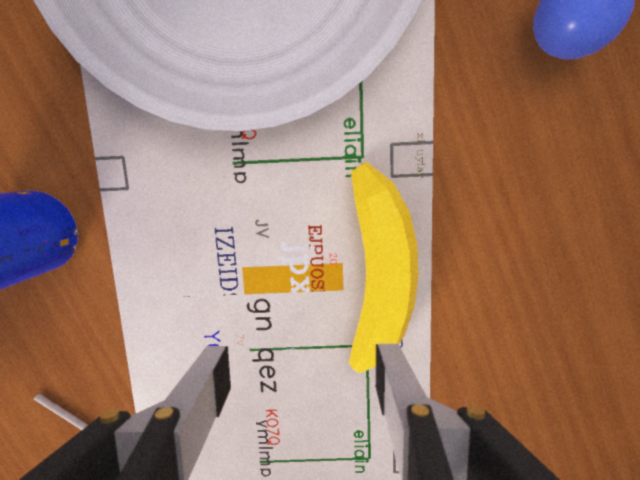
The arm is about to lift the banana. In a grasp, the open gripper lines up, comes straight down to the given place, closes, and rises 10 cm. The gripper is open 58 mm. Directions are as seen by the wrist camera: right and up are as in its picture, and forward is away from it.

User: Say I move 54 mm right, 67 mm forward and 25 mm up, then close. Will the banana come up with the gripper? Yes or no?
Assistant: No
